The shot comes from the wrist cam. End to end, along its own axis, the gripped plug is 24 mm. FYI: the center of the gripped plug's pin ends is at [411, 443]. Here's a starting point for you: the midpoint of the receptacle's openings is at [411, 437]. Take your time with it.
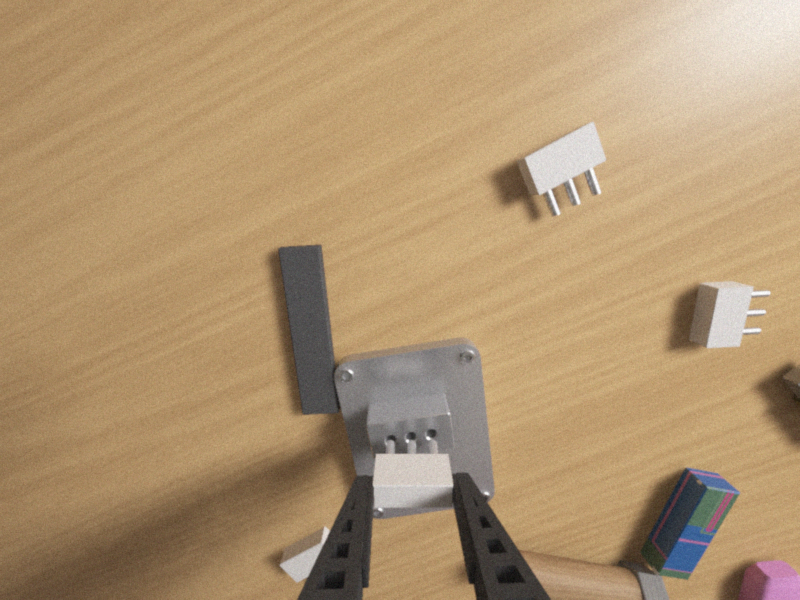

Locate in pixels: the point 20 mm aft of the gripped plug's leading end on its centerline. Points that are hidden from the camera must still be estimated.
[412, 486]
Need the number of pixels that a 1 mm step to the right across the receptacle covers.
2.6
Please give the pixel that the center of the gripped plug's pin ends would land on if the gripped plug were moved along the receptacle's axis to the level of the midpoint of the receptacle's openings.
[411, 437]
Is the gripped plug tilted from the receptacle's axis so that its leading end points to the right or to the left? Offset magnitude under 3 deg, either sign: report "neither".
neither
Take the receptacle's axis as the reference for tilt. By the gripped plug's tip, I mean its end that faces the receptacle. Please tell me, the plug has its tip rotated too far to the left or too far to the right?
Too far to the right.
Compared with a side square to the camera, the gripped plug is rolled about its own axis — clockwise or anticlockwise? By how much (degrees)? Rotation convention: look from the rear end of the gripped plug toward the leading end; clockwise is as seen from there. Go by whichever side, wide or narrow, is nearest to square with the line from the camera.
clockwise, 1 deg
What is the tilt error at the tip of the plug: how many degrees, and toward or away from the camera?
2° toward the camera
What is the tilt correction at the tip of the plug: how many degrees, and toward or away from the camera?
2° away from the camera
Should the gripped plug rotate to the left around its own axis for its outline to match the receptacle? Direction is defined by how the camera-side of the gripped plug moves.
yes
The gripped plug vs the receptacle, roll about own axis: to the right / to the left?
right
